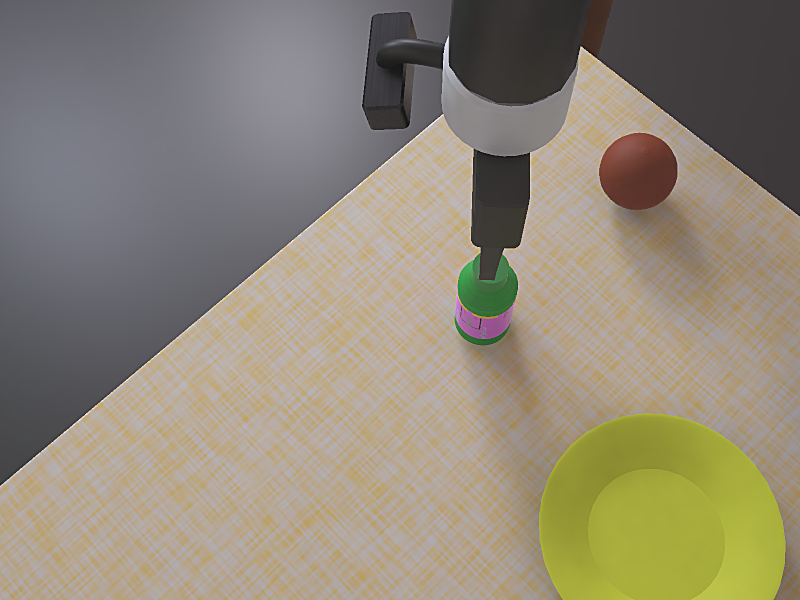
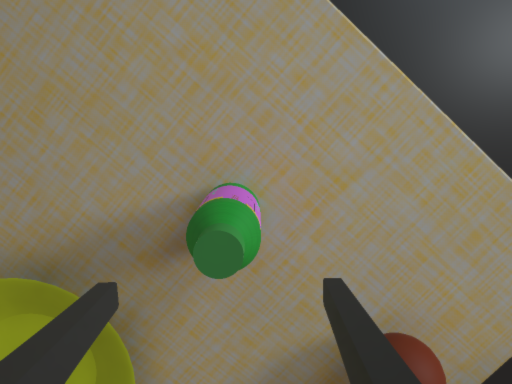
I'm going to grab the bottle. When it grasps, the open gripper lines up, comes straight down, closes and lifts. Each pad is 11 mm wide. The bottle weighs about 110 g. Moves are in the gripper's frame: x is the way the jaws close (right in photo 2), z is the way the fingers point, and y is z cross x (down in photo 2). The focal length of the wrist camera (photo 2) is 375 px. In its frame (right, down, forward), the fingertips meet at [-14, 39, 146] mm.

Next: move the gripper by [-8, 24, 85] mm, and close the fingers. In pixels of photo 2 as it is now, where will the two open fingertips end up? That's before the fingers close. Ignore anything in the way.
[158, 268] and [287, 266]

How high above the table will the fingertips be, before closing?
79 mm

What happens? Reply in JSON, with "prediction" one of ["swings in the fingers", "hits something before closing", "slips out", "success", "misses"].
{"prediction": "slips out"}

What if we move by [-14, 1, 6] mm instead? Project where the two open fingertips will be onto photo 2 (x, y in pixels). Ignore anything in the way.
[89, 290] and [286, 286]

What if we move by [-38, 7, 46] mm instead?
[79, 266] and [234, 263]

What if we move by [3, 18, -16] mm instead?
[113, 361] and [338, 358]

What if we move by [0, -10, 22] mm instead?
[134, 250] and [314, 247]
